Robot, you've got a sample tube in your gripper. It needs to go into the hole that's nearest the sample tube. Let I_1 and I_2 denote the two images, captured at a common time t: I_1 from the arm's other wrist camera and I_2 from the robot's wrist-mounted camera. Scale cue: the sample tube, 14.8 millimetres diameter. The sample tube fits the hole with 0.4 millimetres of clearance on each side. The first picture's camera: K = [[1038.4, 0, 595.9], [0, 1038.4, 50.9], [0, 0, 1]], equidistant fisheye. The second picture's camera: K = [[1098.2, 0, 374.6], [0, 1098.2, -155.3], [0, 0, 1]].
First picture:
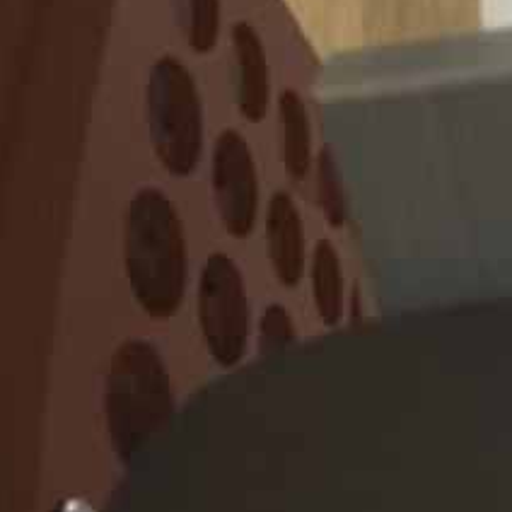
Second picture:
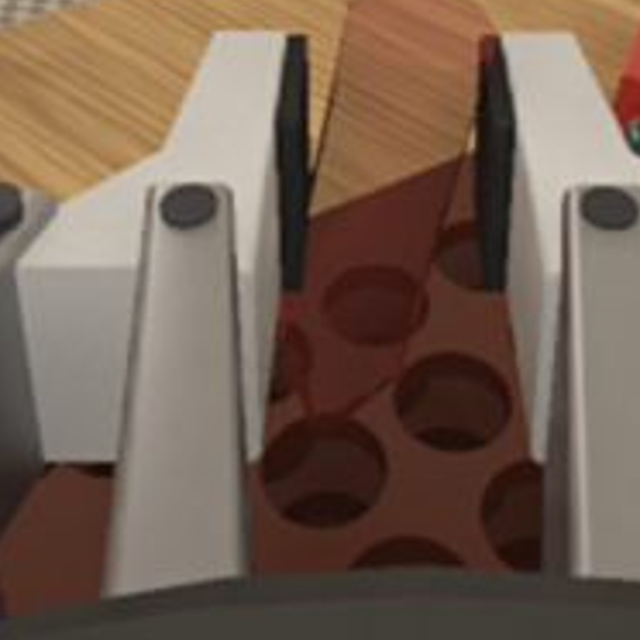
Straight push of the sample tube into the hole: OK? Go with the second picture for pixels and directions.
No. Tilt the sample tube's rear end 10° left and 3° farther from the camera, pivoting on its tip. Then guide it straight in.
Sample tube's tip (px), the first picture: (290, 178)
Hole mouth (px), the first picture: (236, 184)
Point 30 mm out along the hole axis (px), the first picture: (437, 160)
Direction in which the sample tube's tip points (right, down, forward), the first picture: [-1.00, -0.05, 0.03]
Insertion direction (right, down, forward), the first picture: [-0.99, 0.14, 0.06]
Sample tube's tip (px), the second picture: (322, 418)
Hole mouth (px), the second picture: (324, 468)
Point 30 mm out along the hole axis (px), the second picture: (320, 276)
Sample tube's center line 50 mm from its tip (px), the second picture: (407, 81)
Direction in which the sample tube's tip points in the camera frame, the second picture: [-0.19, 0.89, 0.42]
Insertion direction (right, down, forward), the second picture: [0.00, 0.93, 0.38]
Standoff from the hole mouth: 8.5 mm
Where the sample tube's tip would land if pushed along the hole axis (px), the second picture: (323, 469)
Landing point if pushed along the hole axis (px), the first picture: (235, 184)
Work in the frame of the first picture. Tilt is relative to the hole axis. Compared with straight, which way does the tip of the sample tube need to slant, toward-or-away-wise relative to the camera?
Away from the camera
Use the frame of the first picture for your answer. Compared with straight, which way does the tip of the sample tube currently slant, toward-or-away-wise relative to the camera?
Toward the camera
